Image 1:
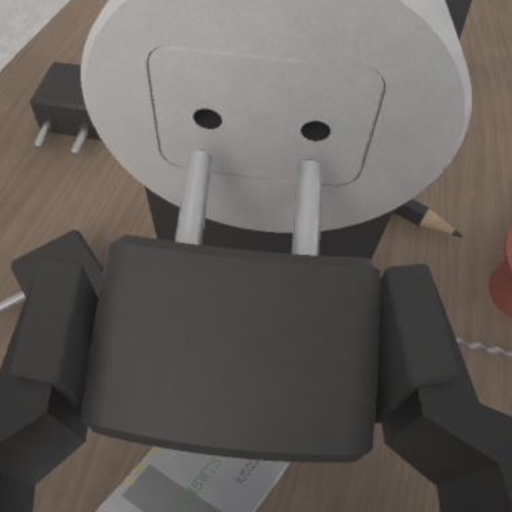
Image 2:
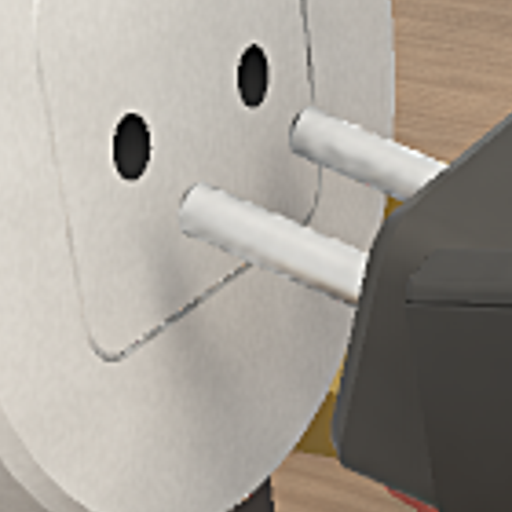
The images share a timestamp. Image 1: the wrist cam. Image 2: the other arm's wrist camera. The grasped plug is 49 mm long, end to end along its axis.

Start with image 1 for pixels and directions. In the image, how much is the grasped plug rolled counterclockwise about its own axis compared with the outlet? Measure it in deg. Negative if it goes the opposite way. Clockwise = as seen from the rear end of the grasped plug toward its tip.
0
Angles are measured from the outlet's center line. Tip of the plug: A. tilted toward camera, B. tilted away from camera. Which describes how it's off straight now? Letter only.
A
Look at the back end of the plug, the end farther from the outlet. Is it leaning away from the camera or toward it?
Away
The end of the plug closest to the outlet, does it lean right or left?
It leans left.
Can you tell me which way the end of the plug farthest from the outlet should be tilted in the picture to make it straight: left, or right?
Left
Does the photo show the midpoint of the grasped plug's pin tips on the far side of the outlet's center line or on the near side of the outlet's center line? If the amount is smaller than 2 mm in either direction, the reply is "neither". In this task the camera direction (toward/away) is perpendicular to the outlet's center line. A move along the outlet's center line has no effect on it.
Far side
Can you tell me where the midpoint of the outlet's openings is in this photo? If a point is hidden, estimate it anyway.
[261, 125]
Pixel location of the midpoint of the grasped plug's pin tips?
[255, 158]
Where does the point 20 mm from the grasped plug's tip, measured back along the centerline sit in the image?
[244, 271]
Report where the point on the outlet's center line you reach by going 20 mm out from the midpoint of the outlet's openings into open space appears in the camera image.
[245, 222]
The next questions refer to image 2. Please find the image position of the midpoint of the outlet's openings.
[195, 110]
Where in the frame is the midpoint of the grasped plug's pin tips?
[245, 164]
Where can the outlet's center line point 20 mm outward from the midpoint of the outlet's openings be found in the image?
[418, 138]
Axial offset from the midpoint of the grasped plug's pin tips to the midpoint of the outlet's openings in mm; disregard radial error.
4.2 mm
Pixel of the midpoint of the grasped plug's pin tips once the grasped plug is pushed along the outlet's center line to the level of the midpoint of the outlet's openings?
[200, 158]
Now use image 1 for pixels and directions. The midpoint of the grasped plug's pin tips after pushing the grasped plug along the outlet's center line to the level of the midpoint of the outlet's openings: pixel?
[258, 140]
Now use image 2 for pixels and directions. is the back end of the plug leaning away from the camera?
yes
